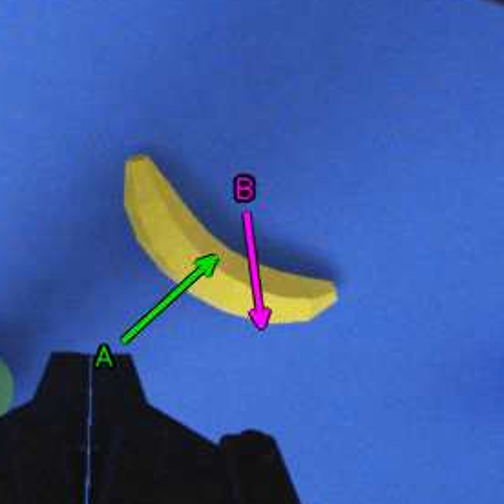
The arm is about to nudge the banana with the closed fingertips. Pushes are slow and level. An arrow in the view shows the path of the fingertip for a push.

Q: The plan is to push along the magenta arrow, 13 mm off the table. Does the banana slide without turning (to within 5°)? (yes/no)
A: no
